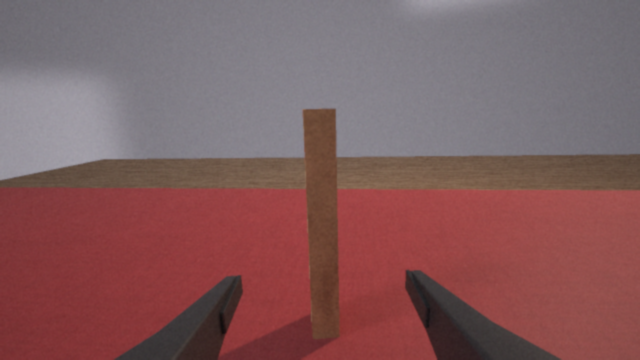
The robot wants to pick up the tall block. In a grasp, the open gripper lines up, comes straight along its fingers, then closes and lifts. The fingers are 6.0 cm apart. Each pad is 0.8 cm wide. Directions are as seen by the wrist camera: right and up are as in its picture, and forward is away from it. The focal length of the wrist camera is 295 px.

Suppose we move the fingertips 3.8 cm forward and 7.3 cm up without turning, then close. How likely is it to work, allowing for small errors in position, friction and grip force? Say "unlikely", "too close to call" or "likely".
likely
